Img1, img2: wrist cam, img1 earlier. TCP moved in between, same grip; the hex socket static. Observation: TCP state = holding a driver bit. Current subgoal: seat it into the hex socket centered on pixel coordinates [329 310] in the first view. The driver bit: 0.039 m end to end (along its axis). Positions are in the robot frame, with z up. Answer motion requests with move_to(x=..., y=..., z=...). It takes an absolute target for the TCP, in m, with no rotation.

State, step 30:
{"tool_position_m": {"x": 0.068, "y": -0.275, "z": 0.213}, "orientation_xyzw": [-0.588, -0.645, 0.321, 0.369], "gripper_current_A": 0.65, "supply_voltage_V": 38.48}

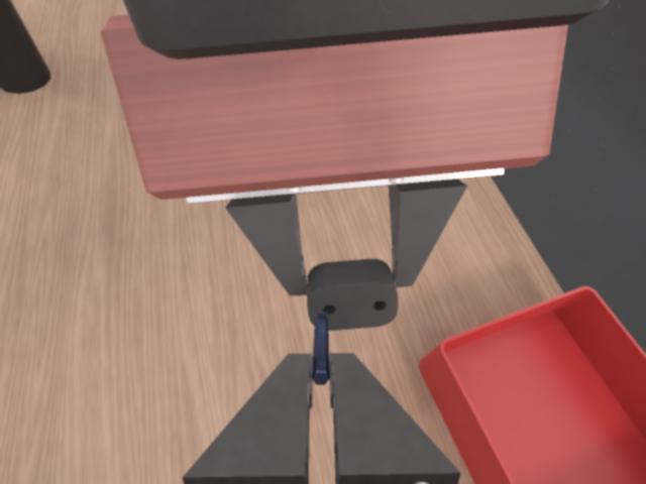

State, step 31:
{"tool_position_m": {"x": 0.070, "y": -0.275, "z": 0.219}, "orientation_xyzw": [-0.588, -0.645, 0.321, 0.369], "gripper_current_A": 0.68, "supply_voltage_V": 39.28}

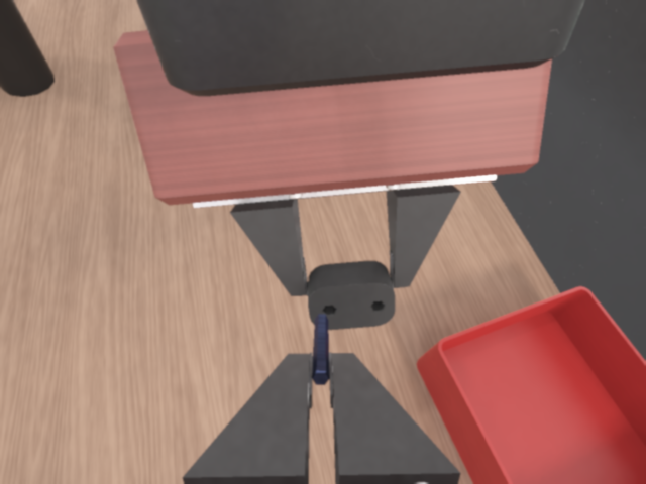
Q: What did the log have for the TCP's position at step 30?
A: {"x": 0.068, "y": -0.275, "z": 0.213}
